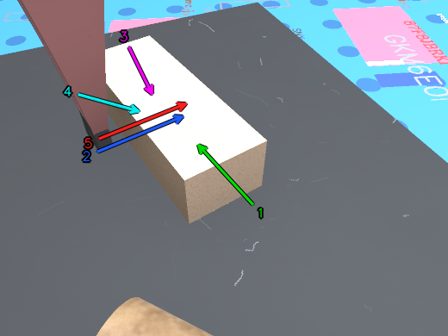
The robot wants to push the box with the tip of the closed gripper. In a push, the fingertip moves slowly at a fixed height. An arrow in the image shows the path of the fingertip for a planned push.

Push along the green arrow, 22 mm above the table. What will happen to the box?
It slides along with almost no turn.
